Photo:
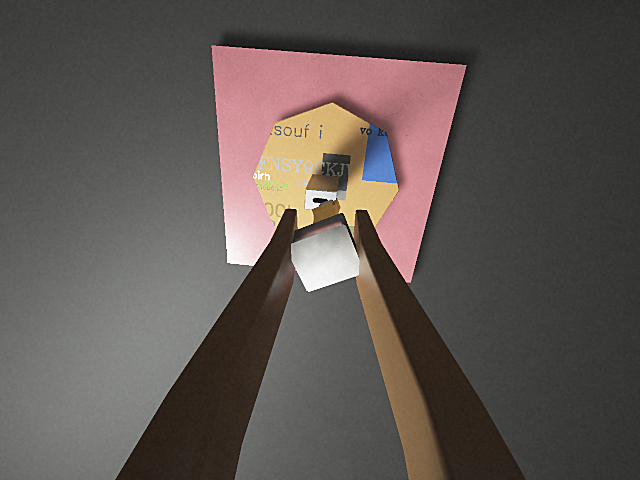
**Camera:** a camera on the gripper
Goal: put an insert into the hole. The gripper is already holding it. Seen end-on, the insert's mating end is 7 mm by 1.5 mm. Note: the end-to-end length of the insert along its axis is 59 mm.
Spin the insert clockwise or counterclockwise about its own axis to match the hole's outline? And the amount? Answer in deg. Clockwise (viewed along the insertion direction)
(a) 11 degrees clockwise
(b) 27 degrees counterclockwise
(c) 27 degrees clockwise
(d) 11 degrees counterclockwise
c
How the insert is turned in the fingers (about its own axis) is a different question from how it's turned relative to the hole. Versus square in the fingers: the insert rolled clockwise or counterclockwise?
counterclockwise
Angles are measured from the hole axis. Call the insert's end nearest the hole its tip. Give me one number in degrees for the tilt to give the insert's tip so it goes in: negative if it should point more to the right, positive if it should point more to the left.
-3°
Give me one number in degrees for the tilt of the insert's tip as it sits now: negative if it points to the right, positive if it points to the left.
+3°
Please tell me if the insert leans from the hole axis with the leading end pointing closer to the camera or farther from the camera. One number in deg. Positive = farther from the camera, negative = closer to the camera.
2
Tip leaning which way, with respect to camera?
Away from the camera.
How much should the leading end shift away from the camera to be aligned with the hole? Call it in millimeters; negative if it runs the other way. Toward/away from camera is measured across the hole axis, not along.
2.7
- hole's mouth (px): (320, 200)
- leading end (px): (326, 202)
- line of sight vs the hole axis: 18 degrees
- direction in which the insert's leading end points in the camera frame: [0.02, -0.40, 0.92]
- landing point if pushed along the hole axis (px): (327, 197)
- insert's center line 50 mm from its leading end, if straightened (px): (316, 250)
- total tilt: 3 degrees
